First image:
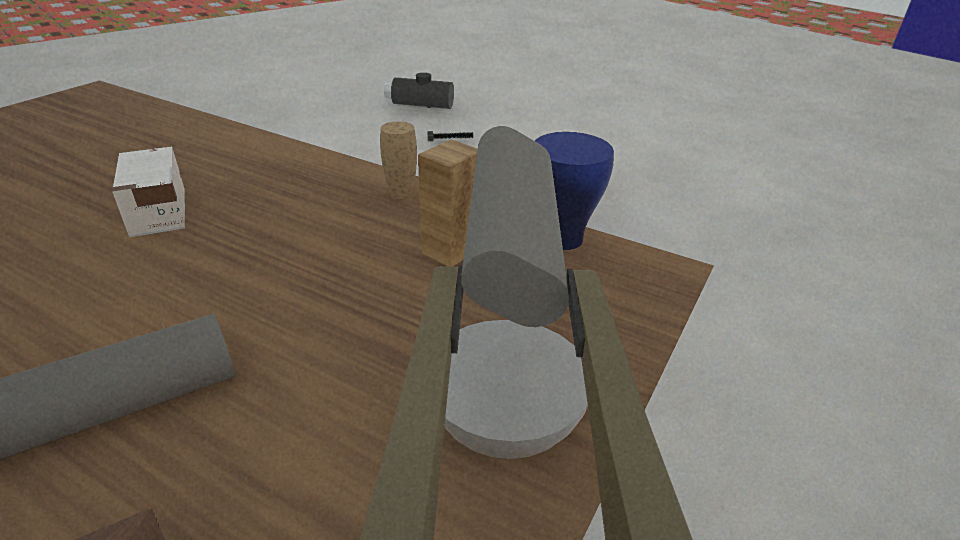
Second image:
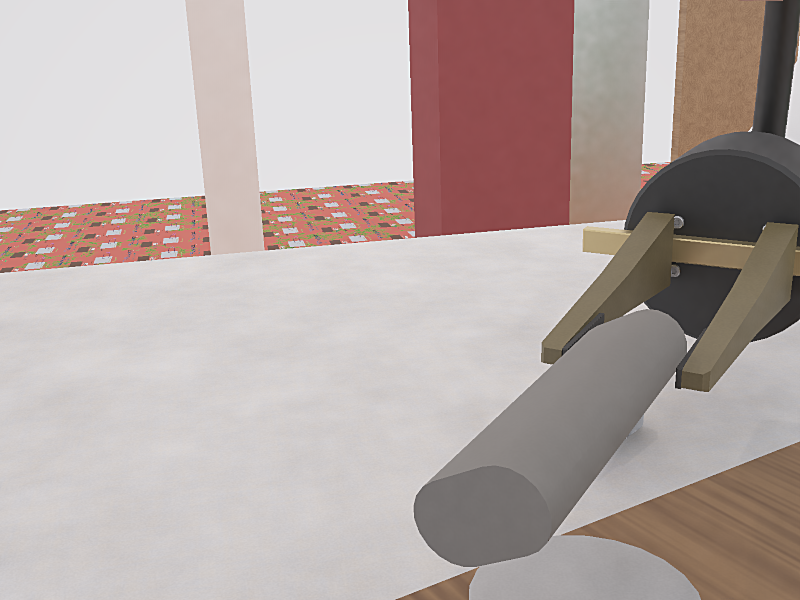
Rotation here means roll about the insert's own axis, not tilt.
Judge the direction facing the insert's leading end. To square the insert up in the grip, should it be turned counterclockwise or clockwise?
Clockwise

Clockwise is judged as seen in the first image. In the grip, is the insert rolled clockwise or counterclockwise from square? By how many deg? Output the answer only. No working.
29° clockwise

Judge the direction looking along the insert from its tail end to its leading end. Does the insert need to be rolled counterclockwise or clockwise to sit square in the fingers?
Counterclockwise
